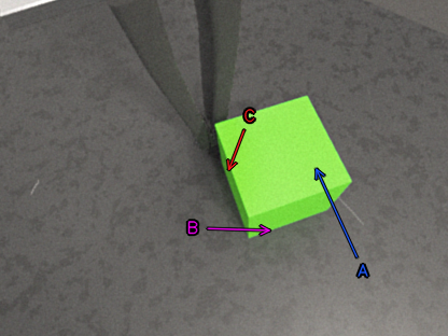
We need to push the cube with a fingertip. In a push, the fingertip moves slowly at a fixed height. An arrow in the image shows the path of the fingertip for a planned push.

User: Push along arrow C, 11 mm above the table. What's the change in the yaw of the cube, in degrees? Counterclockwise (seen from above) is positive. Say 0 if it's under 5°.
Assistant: 28

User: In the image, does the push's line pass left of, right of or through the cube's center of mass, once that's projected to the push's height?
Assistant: Left of it

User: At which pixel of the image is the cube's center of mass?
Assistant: (276, 171)

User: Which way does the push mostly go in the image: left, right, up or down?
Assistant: down

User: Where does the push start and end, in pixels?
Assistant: From (244, 130) to (228, 169)
